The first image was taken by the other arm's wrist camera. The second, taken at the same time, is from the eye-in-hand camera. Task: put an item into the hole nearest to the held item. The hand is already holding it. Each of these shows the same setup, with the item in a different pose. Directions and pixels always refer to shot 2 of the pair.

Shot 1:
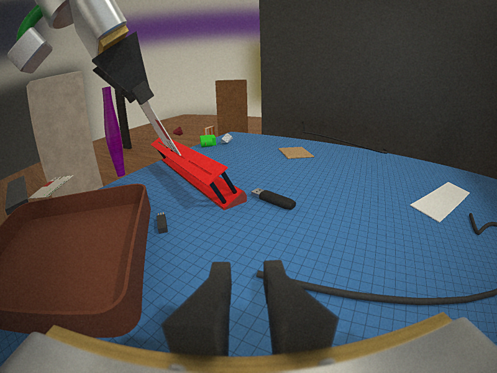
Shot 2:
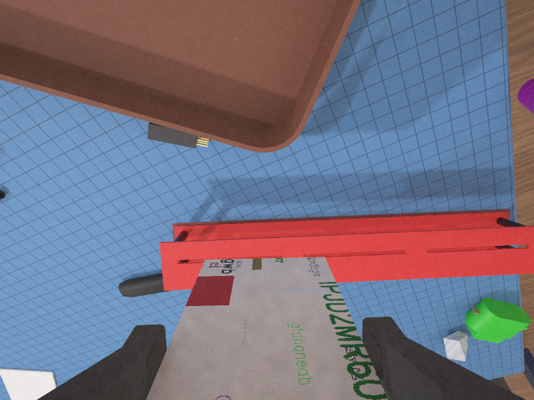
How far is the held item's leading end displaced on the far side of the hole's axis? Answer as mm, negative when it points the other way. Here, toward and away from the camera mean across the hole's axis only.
-11.8

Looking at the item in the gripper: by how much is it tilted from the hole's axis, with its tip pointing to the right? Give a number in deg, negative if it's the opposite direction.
1

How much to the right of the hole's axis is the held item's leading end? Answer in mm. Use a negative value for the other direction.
16.9
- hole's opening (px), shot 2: (229, 259)
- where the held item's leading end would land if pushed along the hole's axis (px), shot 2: (263, 241)
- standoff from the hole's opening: 27.8 mm

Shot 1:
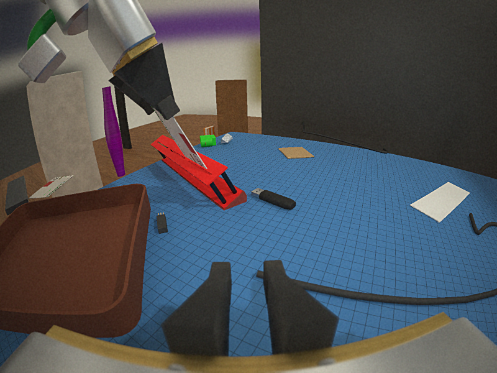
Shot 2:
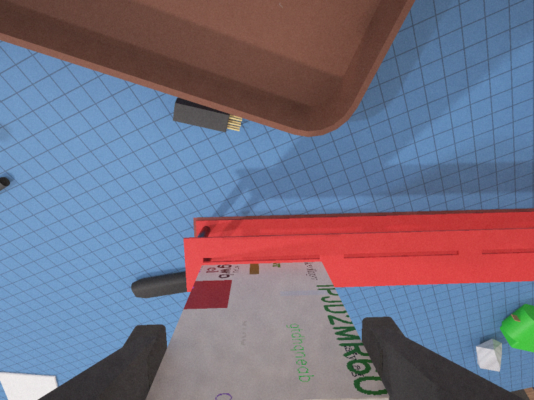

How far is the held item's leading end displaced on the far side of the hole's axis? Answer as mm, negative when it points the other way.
0.0

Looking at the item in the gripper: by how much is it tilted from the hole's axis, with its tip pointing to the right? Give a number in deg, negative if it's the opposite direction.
0

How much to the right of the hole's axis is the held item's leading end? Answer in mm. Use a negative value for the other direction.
0.0
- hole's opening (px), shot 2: (261, 258)
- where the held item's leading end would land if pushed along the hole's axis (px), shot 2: (261, 258)
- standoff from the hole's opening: 7.4 mm

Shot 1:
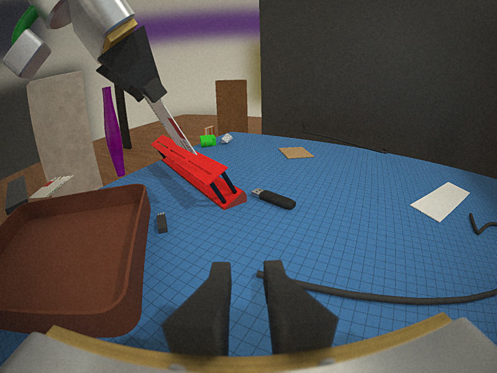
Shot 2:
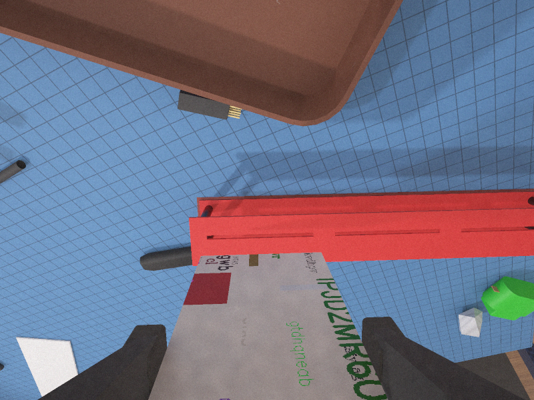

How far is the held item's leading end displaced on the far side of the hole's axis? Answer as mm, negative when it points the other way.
-0.6

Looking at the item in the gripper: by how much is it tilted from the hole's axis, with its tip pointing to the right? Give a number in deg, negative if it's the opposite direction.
0

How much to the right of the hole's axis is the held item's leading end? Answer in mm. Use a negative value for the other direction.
0.2
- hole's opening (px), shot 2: (260, 236)
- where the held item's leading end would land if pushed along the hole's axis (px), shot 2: (260, 235)
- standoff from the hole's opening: 25.6 mm

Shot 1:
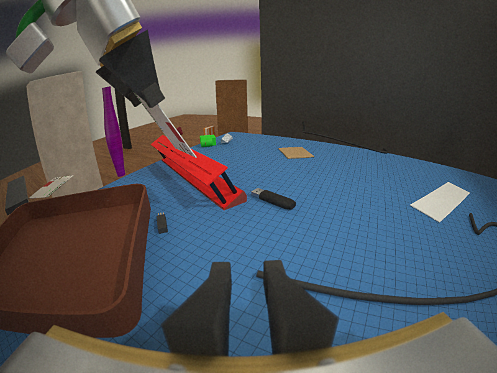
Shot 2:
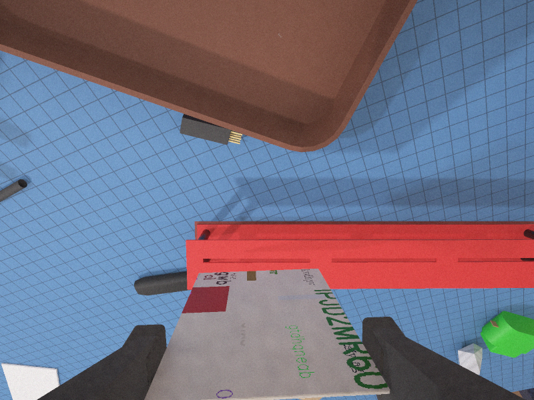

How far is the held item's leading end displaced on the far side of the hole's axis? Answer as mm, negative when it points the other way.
-2.8

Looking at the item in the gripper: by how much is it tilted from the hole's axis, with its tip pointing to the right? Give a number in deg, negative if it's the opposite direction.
-1

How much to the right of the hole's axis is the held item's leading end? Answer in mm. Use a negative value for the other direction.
1.1
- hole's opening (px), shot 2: (256, 260)
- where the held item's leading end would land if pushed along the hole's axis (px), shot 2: (258, 255)
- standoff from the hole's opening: 22.9 mm

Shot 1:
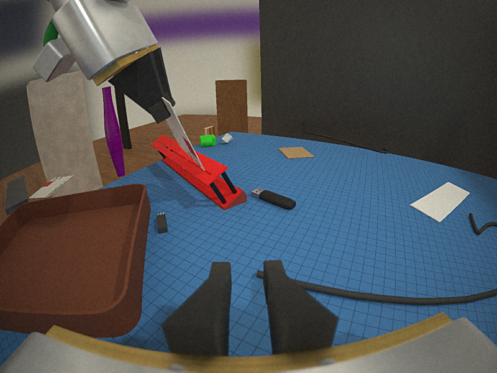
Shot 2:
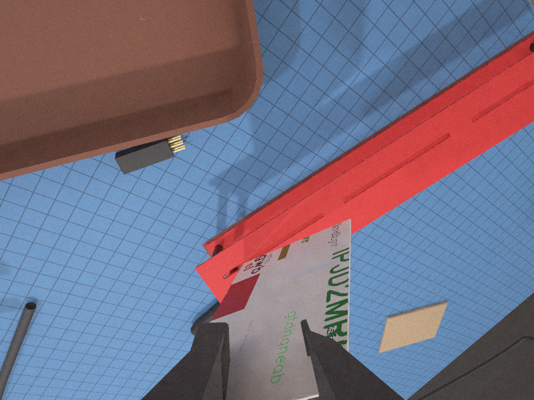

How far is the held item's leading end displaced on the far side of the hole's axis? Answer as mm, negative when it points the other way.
-2.0

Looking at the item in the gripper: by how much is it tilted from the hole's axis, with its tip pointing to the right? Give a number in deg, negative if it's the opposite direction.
16

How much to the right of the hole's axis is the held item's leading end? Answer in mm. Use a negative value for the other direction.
9.9
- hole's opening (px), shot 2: (272, 246)
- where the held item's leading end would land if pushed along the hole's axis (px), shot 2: (292, 237)
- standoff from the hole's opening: 8.8 mm
